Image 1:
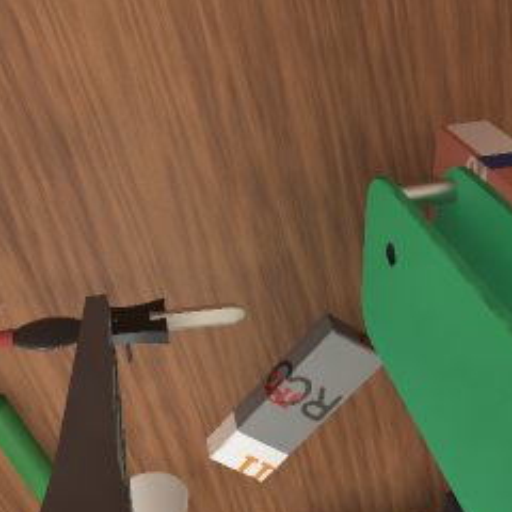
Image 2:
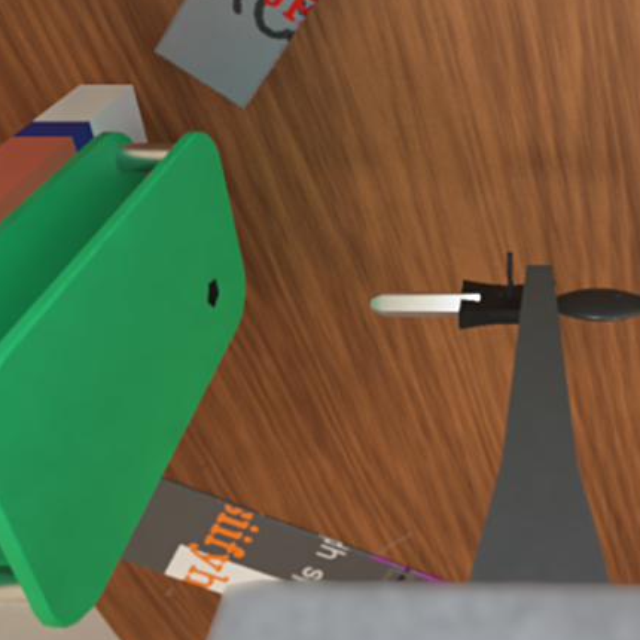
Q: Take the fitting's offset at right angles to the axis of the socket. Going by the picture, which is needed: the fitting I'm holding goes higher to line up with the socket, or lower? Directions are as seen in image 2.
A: higher
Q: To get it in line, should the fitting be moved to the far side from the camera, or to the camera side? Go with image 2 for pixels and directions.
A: To the far side from the camera, 8.7 mm.
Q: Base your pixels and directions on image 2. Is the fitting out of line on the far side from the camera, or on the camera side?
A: On the camera side, 8.7 mm.
